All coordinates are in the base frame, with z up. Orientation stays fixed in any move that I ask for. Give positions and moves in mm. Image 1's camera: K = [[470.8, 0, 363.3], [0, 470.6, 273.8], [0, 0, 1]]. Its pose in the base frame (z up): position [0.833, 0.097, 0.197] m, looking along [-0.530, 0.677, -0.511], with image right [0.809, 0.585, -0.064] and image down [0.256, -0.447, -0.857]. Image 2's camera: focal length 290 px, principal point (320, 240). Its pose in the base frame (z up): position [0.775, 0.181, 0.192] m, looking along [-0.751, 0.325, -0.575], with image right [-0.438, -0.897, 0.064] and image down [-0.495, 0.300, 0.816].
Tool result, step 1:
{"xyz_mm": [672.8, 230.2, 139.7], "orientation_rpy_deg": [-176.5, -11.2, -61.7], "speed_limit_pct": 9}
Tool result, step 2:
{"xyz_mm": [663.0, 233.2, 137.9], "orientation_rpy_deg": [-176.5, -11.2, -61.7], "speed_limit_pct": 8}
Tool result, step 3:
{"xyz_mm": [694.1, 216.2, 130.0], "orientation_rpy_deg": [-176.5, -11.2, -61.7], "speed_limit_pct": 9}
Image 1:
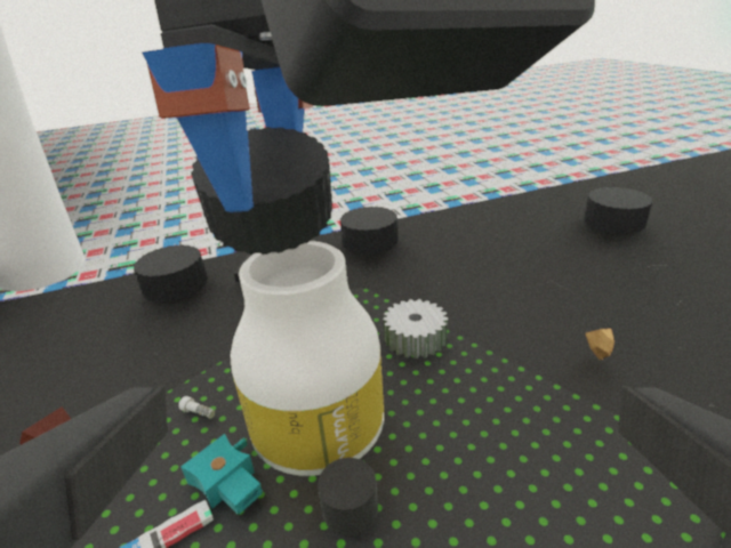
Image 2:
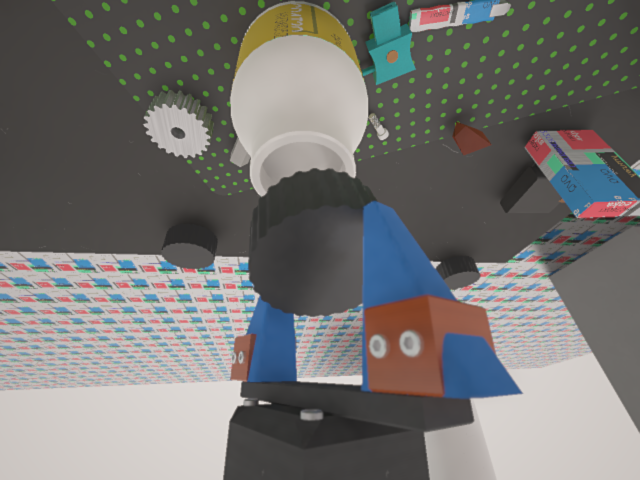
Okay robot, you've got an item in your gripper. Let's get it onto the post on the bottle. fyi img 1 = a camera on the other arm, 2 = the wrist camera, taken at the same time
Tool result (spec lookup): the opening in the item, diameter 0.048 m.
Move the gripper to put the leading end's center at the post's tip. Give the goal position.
[699.5, 218.3, 105.3]
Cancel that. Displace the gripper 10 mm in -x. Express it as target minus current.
[-10.0, 0.0, 0.0]
